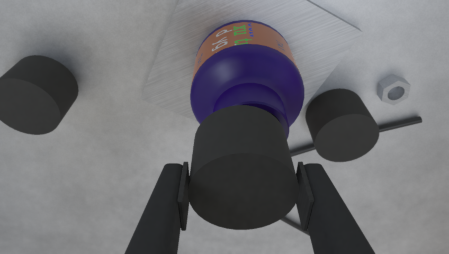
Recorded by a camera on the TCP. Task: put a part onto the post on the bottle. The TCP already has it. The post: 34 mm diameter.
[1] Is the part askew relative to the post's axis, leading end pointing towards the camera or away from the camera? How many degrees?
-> Away, 2 degrees
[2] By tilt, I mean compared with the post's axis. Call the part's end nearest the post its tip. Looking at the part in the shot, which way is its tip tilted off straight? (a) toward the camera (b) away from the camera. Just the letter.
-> b
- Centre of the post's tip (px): [250, 134]
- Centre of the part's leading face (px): [239, 143]
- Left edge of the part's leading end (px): [194, 147]
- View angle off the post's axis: 40 degrees
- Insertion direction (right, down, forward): [0.00, -0.61, 0.79]
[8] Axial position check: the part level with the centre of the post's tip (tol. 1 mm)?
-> No
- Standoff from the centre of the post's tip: 6.5 mm
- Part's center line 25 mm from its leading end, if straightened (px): [242, 189]
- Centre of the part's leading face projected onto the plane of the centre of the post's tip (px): [239, 134]
